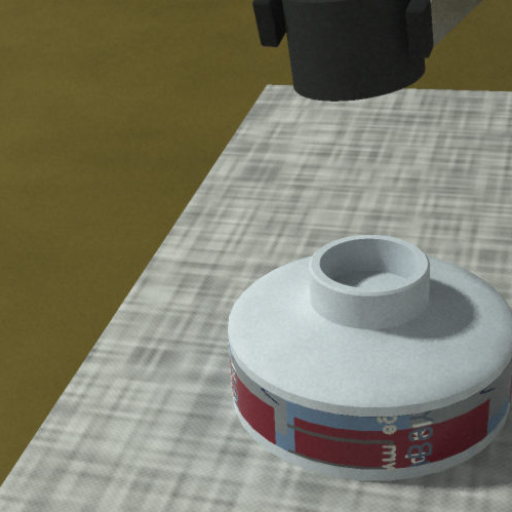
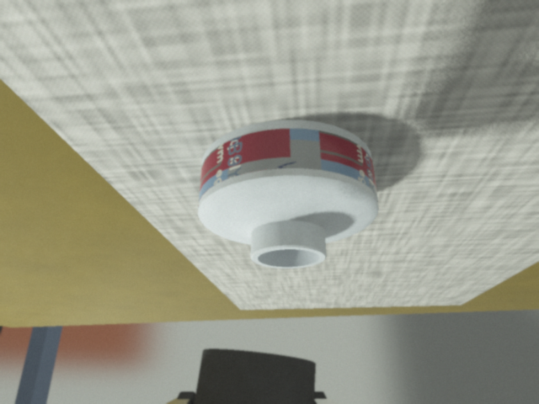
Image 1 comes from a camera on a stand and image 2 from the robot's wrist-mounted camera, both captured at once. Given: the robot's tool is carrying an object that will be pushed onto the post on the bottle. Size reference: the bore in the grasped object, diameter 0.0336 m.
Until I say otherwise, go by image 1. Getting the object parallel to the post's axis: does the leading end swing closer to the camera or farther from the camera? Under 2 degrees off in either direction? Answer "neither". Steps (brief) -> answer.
If it were straight, the object would be seen about 69° from end-on
It's seen about 72° from end-on
Its back end leans 72 - 69 = 3° farther from the camera, so its leading end points closer to the camera
Answer: farther

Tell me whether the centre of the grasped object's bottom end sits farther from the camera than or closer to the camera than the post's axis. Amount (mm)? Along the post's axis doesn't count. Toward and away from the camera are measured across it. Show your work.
Image 1: leading end at (358, 78), post at (368, 262)
Image 2: leading end at (259, 356), post at (288, 258)
Let g be the gap along the axis, d the offset away from image 1's camera, and s the offset to the right in image 1
s ≈ -3.0 mm
In image 1 it looks 51.5 mm out along the axis: 0.86 g + 0.51 d = 51.5
In image 2 it looks 30.9 mm out along the axis: 0.96 g - 0.28 d - 0.07 s = 30.9
Solving: g = 41.2 mm, d = 31.6 mm
Answer: farther, 31.6 mm

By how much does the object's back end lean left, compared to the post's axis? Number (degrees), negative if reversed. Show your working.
Leading end at (358, 78)
20 mm back along its center line: (351, 7)
If it were straight, that would be at (358, 7)
The difference has a component of 7.4 px left
At about 3.77 px/mm, that's 7.4 / 3.77 = 2.0 mm
Its back end leans asin(2.0 / 20) = 6° that way, so its leading end points right
Answer: 6

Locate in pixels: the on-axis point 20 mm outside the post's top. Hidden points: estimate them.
(369, 197)

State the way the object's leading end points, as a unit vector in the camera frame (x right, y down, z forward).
[0.19, 0.86, 0.47]

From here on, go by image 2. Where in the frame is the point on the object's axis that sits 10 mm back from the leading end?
(255, 391)

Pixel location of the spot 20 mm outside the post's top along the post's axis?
(289, 306)

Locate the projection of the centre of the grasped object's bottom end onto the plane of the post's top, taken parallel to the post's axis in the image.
(259, 235)

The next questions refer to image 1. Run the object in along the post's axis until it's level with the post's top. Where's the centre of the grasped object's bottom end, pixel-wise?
(358, 209)
